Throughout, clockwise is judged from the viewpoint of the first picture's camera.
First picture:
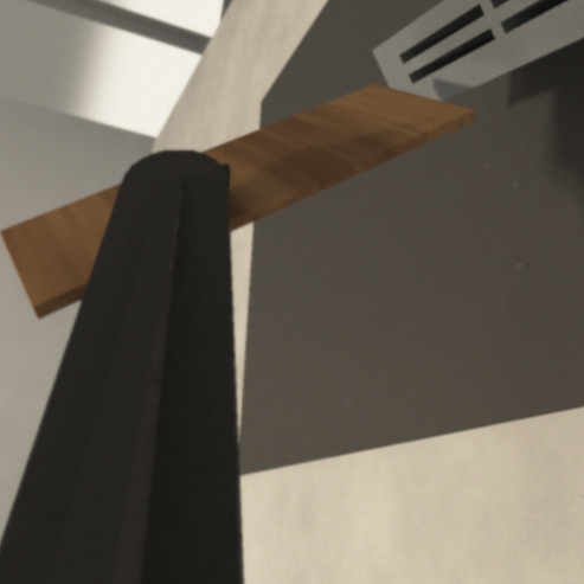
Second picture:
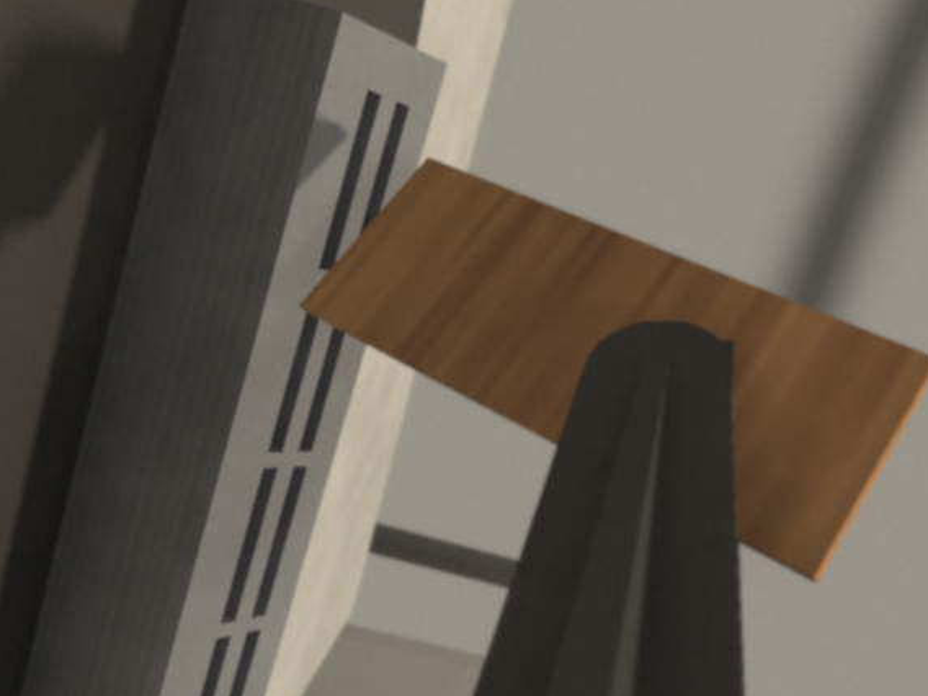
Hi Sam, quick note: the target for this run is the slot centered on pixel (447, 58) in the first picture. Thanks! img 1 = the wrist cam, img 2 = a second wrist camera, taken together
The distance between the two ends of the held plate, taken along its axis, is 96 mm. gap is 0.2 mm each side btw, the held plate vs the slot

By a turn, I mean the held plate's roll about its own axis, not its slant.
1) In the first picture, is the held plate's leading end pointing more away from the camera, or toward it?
Away
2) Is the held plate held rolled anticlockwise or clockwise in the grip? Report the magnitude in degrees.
Anticlockwise, 20°
